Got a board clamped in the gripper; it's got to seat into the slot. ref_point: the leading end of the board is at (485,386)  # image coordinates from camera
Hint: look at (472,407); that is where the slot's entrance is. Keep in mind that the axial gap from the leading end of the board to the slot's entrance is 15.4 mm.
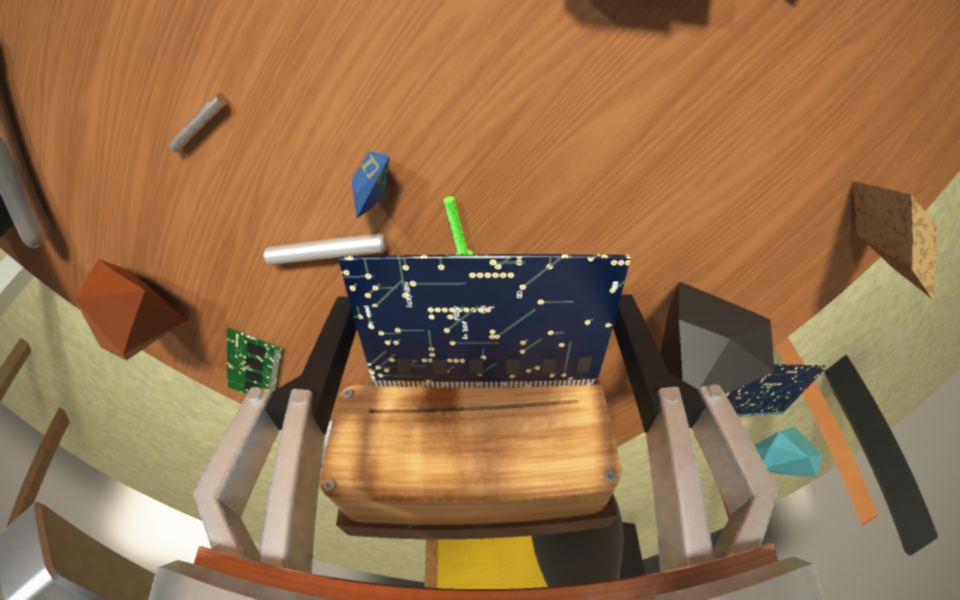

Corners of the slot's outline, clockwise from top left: (374,408), (572,398), (573,402), (374,412)
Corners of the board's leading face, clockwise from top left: (380,383), (590,382), (590,385), (379,386)
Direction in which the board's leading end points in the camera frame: [0.01, 0.78, 0.62]
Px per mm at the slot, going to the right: 2.3
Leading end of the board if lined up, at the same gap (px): (469,387)
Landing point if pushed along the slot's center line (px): (487,406)
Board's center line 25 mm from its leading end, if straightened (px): (481,346)

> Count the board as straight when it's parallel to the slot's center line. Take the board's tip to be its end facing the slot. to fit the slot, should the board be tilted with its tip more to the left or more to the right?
right

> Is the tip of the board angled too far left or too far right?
Too far left

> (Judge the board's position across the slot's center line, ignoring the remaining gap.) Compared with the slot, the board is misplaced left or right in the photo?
Right

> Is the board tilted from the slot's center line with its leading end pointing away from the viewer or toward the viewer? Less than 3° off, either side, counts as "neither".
neither

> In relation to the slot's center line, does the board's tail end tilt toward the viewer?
No

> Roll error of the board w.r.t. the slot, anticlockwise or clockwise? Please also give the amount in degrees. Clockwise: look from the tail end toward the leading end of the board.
1.4° clockwise
